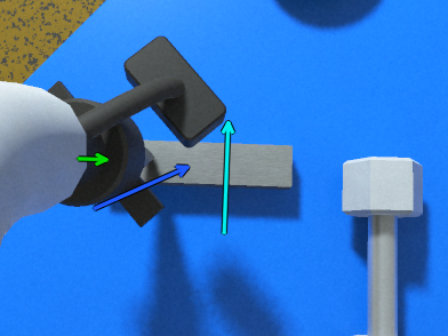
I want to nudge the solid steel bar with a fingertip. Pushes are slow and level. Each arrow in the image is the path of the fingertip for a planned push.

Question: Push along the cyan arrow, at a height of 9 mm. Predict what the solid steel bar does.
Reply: It slides, and turns counterclockwise by about 40° (seen from above).
